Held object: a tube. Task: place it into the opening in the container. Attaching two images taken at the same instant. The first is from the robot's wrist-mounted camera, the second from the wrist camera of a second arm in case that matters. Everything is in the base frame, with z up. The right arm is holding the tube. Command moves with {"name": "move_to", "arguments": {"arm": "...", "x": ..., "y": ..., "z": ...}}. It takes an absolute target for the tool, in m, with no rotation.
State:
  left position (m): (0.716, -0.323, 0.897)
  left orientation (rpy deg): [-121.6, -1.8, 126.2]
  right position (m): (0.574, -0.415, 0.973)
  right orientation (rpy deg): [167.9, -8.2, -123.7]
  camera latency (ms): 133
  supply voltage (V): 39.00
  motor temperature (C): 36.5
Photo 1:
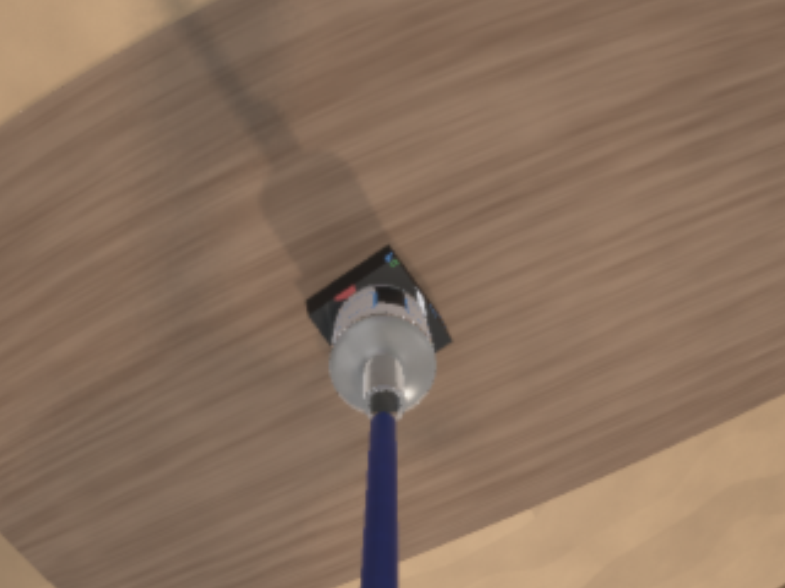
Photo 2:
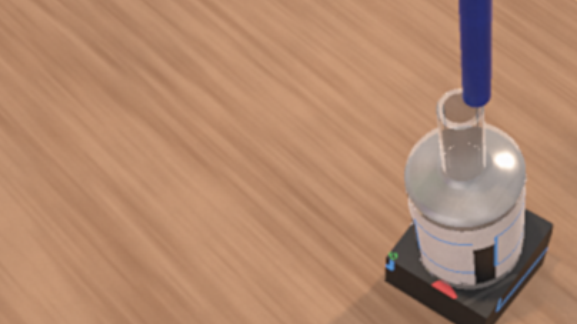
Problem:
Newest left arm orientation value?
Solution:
[-121.6, -1.8, 126.2]
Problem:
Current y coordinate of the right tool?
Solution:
-0.415 m
